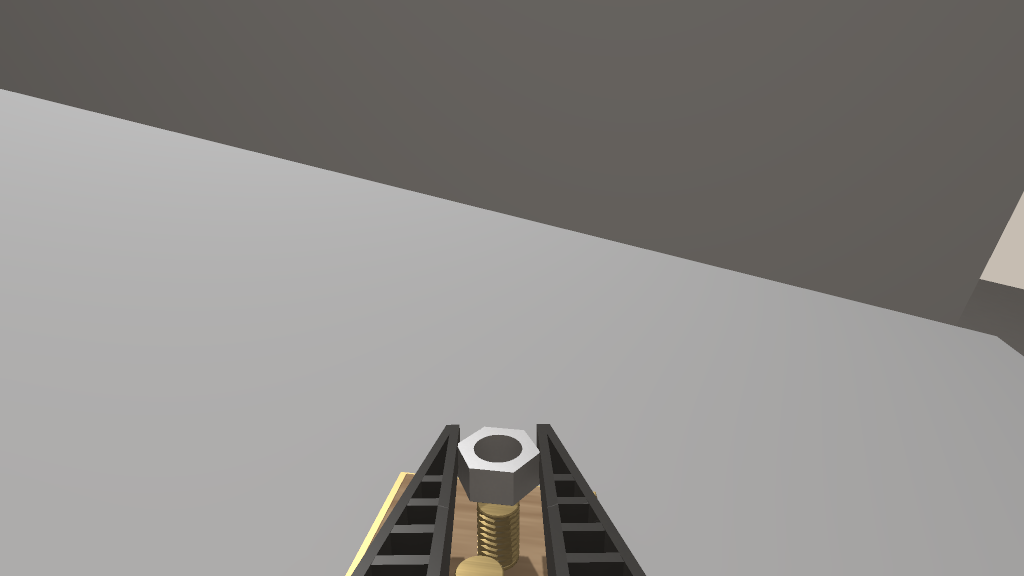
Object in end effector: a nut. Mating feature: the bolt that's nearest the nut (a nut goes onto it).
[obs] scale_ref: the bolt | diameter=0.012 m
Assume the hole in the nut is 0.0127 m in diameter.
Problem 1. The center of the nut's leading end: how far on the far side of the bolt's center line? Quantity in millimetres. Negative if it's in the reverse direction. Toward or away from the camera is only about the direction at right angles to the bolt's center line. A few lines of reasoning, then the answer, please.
Leading end at (498, 480), bolt at (498, 502)
Gap along the axis ≈ 7.0 mm
Pushed straight on, it lands at (498, 502)
Its miss has a component of 0.4 px toward the camera
Scale that way ≈ 2.43 px/mm
Offset = 0.4 / 2.43 = 0.2 mm
So: -0.2
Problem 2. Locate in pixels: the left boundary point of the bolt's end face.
(476, 502)
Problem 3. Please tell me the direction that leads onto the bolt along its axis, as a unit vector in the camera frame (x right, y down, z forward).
[0.00, 0.94, 0.34]
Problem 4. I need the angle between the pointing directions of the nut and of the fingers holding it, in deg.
90°
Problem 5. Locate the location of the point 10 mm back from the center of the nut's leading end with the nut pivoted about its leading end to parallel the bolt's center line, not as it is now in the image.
(498, 448)
